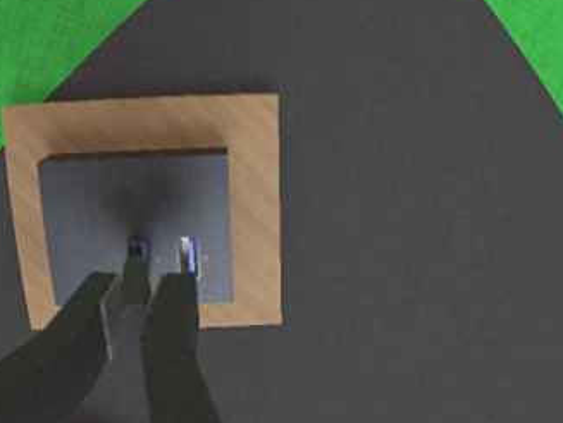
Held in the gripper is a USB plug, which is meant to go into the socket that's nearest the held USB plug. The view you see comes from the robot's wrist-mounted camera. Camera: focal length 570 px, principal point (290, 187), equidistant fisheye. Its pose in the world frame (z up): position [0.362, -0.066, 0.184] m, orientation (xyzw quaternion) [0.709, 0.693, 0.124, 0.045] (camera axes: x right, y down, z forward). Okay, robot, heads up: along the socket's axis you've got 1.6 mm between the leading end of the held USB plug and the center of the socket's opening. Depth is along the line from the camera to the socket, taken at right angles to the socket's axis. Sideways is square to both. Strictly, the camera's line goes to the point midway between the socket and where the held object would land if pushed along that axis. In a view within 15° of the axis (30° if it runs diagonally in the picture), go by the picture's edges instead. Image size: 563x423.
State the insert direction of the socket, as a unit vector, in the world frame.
[0.00, 0.00, -1.00]
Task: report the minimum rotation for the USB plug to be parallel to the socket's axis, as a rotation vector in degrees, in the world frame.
[9, 3, 0]
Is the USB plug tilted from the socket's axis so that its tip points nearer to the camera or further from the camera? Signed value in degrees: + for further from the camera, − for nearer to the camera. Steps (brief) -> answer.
Tip at (137, 265)
30 mm back along its center line: (137, 301)
If it were straight, that would be at (120, 308)
The difference has a component of 11.3 px nearer to the camera
At about 3.48 px/mm, that's 11.3 / 3.48 = 3.2 mm
Its rear end leans asin(3.2 / 30) = 6° that way, so its tip points further from the camera
Answer: 6
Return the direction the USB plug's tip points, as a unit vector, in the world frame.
[0.05, -0.15, -0.99]
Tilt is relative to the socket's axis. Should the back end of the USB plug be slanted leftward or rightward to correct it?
It should be slanted leftward.
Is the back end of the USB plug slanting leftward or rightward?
It slants rightward.
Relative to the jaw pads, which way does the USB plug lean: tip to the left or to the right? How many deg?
13° left
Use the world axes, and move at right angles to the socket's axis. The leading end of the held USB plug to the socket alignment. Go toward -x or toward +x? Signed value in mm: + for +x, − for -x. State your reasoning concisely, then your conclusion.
Move to the right ≈ 0.3 mm, along [0.42, 0.91, 0.00]
Move further from the camera ≈ -1.7 mm, along [0.91, -0.42, 0.00]
x: 0.3 × 0.42 + -1.7 × 0.91 = -1.4 mm
Answer: -1.4
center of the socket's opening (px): (140, 258)
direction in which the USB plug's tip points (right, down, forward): [-0.26, -0.18, 0.95]
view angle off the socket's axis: 22°
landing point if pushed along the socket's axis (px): (137, 263)
